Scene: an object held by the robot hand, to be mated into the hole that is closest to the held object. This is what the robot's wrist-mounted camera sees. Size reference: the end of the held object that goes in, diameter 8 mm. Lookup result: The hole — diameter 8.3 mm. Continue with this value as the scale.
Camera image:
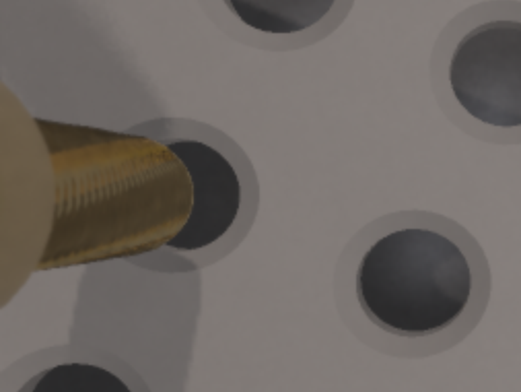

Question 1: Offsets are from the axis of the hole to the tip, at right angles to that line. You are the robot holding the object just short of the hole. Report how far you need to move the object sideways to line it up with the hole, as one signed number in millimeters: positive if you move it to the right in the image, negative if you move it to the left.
+0.9 mm
